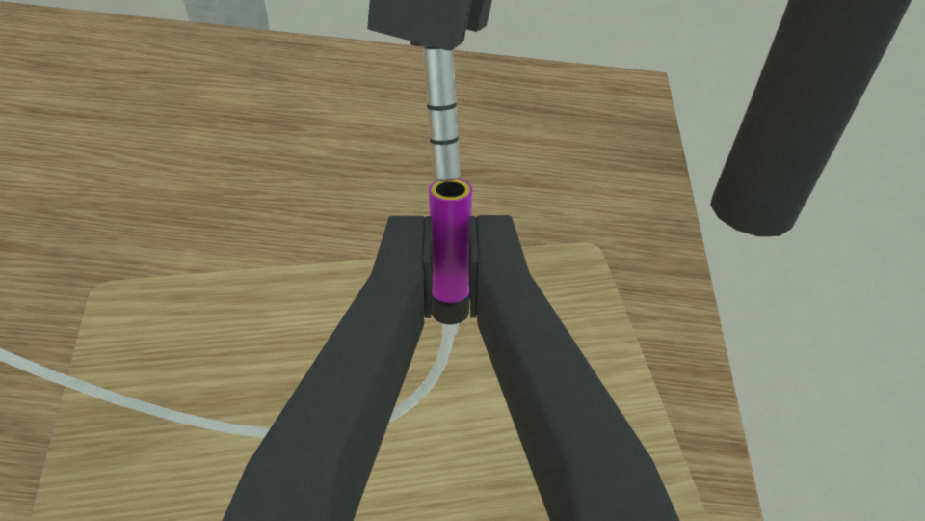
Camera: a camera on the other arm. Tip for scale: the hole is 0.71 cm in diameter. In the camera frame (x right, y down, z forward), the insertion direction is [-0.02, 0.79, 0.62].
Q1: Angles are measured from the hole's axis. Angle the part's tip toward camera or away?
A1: away
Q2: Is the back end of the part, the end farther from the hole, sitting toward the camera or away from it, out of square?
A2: Away from it
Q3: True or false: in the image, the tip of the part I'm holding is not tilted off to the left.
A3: True
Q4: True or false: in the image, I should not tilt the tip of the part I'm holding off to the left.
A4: False
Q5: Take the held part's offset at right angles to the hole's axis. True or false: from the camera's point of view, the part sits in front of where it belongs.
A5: True
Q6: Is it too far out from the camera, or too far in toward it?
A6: Too far in toward the camera, 2 mm.
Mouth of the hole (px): (450, 189)
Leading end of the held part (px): (446, 178)
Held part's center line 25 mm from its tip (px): (439, 66)
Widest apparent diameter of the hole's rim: 30 px
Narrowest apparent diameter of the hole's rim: 16 px
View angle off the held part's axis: 70°
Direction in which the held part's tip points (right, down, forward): [0.05, 0.88, 0.47]
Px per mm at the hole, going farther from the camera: 2.2
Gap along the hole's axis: 0.4 cm
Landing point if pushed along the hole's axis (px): (446, 194)
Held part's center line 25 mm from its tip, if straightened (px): (446, 72)
